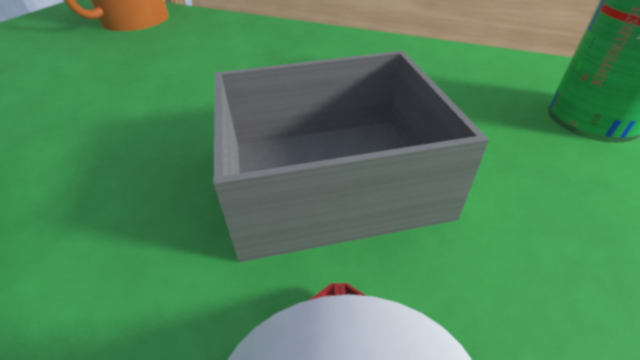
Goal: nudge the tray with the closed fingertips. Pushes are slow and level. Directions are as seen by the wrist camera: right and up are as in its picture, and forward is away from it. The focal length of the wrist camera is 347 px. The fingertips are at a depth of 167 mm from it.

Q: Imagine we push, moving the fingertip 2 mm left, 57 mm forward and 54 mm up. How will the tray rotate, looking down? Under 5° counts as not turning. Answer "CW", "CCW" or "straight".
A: straight

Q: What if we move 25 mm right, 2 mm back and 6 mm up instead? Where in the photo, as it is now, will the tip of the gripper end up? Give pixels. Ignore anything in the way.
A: (391, 283)

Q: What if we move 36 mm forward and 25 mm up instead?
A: (335, 231)
